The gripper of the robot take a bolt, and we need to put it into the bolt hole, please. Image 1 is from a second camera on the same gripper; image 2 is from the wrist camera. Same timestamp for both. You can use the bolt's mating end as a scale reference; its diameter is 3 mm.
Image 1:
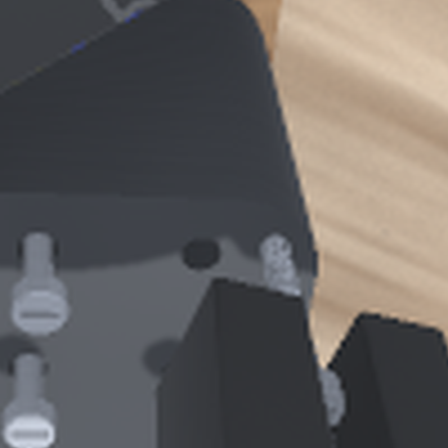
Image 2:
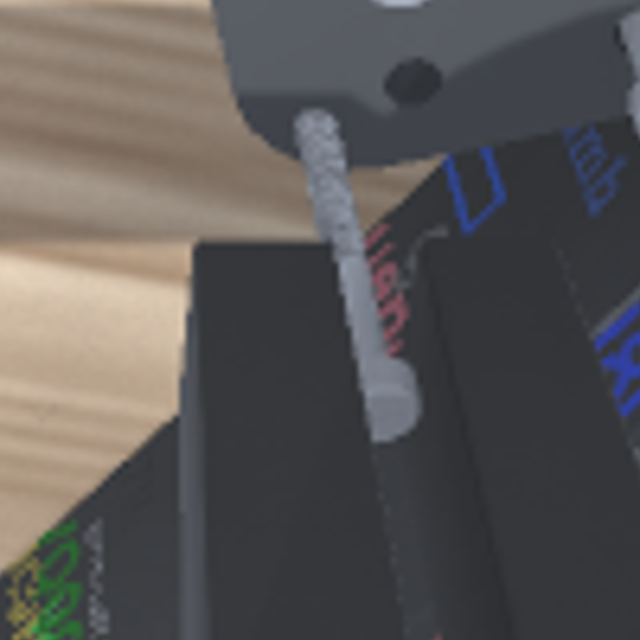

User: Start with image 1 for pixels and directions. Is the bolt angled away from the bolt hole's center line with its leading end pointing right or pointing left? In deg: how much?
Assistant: 1° left
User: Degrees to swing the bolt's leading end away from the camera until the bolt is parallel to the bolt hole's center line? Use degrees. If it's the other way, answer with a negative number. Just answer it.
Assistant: -6
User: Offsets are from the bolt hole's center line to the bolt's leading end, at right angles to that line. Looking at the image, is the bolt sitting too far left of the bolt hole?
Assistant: No
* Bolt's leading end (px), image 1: [274, 246]
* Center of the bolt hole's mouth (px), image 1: [201, 254]
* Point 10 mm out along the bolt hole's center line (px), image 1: [210, 318]
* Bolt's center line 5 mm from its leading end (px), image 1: [280, 273]
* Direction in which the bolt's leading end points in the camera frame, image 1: [0.00, -0.49, 0.87]
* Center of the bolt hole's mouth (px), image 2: [413, 82]
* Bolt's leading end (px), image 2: [315, 123]
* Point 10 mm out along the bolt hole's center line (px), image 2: [437, 172]
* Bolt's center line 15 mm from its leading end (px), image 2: [349, 278]
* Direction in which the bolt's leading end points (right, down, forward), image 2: [-0.04, -0.66, 0.75]
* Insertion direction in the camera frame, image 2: [0.00, -0.58, 0.82]
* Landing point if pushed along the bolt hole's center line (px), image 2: [314, 121]
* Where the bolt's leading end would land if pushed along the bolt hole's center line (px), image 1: [273, 244]
